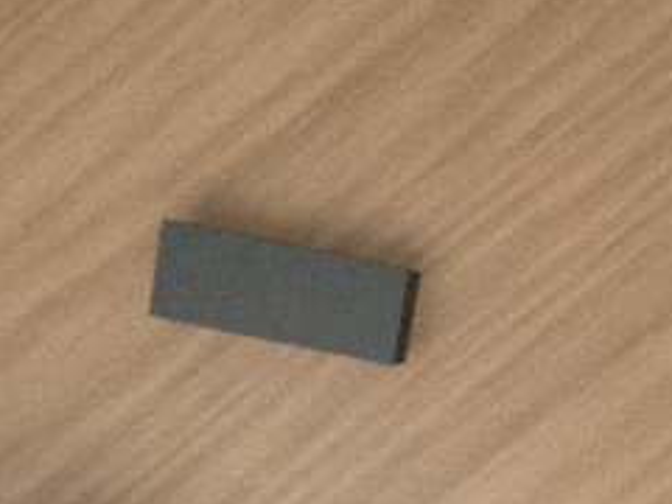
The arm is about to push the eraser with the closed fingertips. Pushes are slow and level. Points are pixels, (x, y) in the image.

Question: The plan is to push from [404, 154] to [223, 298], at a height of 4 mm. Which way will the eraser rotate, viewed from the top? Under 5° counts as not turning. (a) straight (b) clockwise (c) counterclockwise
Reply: c
